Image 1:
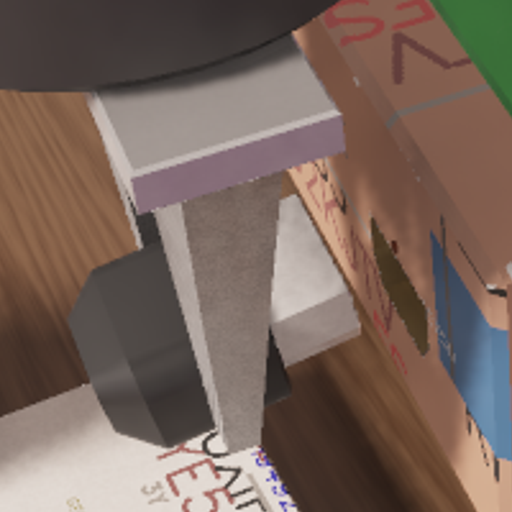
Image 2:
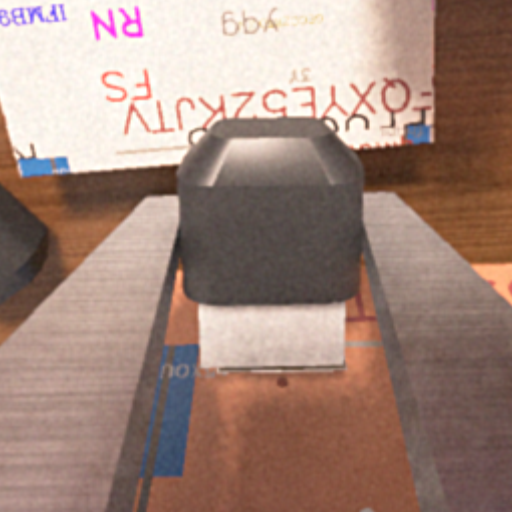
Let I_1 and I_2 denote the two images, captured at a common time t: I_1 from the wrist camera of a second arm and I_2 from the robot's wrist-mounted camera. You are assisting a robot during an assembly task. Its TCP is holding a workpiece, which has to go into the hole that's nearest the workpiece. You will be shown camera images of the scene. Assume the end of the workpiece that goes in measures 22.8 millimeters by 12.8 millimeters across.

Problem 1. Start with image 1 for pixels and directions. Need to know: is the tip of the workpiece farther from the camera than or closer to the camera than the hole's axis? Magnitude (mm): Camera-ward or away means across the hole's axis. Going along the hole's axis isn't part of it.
closer, 9 mm

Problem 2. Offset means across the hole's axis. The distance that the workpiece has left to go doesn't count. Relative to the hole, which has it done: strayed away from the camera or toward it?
toward

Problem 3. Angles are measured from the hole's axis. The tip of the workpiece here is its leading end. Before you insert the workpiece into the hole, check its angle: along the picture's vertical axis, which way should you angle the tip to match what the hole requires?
Down

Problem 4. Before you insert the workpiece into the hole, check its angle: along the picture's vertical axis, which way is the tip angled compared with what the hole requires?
Up

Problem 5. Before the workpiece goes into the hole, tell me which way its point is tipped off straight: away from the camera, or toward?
Toward
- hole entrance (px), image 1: (400, 291)
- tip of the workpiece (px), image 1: (333, 270)
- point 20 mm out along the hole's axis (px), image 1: (276, 331)
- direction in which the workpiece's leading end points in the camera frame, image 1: [0.91, -0.40, 0.08]
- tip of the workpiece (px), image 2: (271, 341)
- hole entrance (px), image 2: (281, 342)
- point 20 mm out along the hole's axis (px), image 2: (279, 257)
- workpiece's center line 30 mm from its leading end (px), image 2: (270, 176)
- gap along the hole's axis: 11 mm
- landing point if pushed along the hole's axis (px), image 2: (272, 387)
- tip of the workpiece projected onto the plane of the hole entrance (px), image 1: (400, 248)
